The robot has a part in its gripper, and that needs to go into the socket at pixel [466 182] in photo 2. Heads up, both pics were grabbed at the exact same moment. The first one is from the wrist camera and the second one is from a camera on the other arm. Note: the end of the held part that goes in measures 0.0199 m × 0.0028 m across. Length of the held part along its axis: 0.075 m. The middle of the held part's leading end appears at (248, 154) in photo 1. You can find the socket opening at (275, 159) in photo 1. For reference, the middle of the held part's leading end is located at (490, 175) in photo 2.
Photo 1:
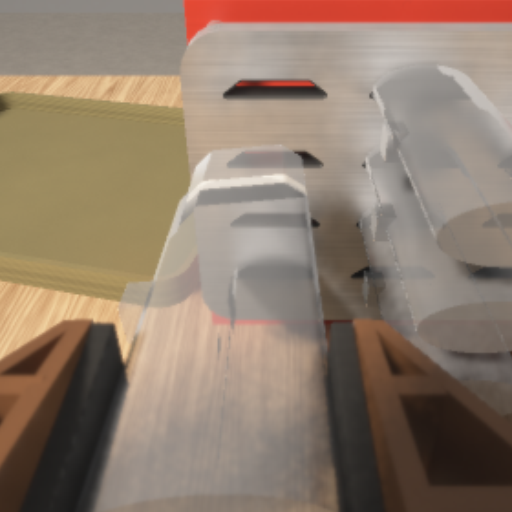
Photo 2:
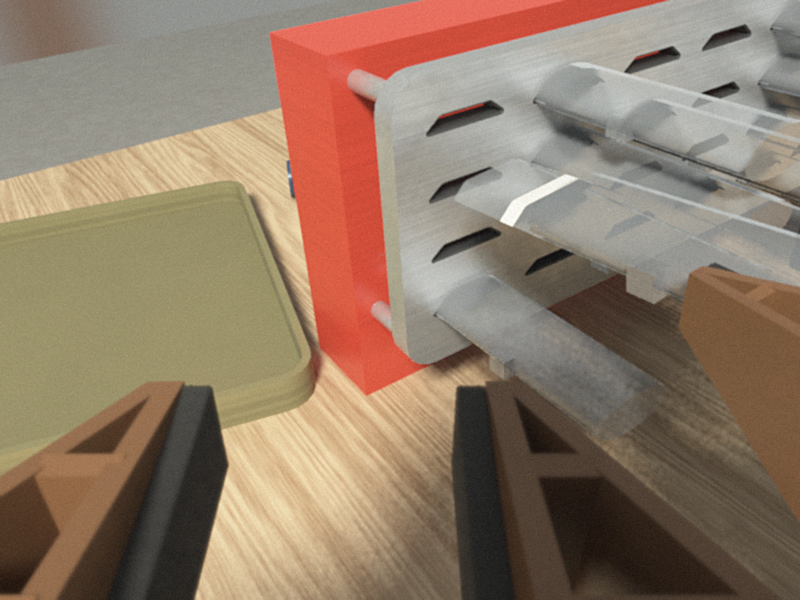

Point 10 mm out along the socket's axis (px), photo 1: (275, 181)
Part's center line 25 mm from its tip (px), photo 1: (241, 214)
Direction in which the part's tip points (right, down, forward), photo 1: [0.00, -0.52, 0.86]
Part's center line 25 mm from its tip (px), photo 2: (582, 209)
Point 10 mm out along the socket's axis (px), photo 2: (495, 197)
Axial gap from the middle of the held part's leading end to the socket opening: 14.3 mm
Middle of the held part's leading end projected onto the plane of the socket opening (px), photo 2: (447, 154)
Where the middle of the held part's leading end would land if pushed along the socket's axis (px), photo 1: (250, 124)

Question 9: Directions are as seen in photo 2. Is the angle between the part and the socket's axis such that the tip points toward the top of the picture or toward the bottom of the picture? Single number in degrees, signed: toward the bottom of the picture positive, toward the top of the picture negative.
+4

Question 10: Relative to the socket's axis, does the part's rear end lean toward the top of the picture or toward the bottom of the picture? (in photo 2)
Up

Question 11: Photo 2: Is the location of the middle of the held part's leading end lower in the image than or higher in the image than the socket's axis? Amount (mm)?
Higher, 3.5 mm

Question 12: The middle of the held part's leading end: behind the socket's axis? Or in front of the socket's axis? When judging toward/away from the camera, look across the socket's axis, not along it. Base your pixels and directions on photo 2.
In front

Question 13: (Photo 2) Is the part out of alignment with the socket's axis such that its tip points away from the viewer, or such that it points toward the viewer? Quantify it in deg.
Away, 3°

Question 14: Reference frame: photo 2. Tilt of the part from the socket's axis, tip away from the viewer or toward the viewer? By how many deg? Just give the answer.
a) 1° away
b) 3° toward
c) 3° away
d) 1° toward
c

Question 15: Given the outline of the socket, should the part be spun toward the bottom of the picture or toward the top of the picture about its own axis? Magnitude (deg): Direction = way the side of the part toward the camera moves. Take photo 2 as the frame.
Up, 5°

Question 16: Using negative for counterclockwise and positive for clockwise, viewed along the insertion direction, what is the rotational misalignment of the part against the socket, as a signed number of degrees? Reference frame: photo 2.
-5°
